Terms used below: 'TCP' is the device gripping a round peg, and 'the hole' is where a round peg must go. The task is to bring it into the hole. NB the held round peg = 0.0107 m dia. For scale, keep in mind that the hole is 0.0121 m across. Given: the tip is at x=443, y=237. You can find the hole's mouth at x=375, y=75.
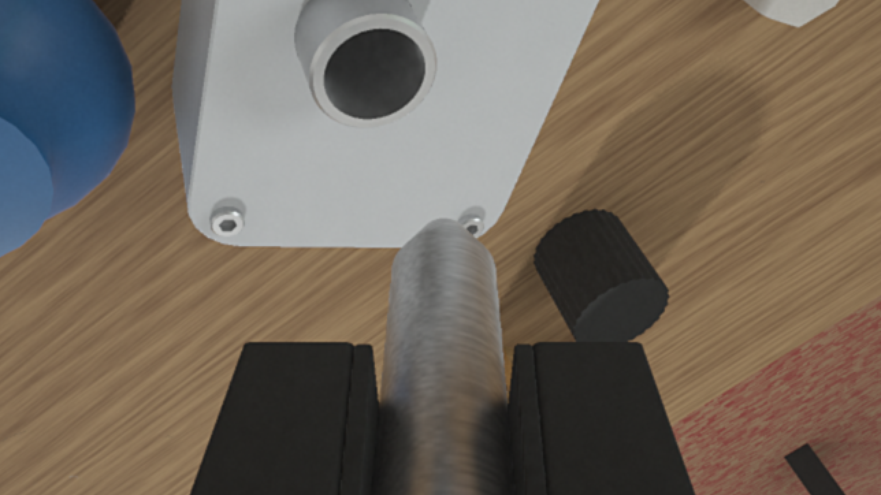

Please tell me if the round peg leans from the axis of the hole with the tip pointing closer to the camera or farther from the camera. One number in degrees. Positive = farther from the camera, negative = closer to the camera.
15.3
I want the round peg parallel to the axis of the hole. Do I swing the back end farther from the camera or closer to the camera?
Farther
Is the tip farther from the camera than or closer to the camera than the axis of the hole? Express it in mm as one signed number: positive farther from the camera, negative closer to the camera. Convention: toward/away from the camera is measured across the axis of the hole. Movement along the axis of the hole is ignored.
9.9
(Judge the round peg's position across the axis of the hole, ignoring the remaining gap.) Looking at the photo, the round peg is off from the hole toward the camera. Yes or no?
No
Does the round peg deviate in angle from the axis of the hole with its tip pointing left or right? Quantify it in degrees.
13.9° right
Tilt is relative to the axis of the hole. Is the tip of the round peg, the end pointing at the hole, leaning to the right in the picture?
Yes
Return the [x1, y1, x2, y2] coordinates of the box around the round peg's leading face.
[420, 218, 466, 256]
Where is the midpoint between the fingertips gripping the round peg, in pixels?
x=443, y=400
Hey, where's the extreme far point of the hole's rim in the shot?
x=392, y=113
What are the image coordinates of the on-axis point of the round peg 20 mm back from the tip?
x=443, y=368
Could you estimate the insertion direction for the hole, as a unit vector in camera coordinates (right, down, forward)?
[-0.32, -0.66, 0.68]
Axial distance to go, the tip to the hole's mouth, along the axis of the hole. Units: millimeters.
18.4 mm
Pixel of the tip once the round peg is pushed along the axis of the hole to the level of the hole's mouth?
x=398, y=138
